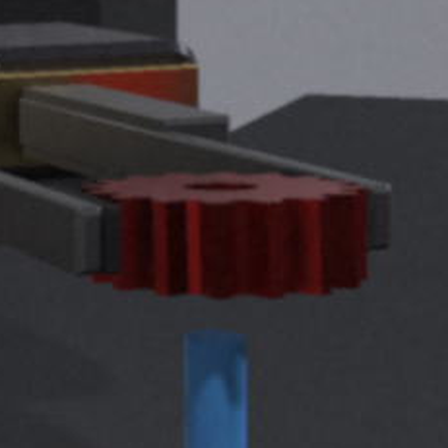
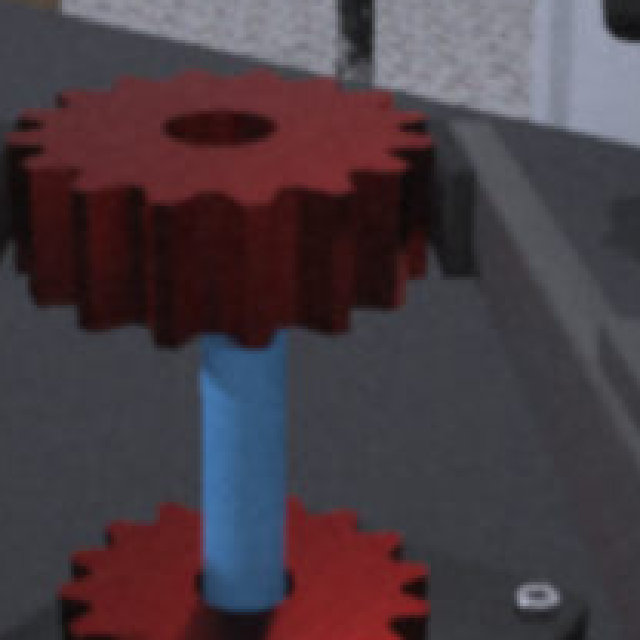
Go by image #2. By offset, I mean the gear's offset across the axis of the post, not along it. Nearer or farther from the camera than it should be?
nearer

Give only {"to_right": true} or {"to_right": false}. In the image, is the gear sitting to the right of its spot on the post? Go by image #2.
{"to_right": false}

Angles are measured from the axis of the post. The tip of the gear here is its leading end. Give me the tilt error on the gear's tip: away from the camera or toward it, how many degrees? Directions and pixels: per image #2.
Away from the camera, 3°

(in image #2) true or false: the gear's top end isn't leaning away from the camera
true
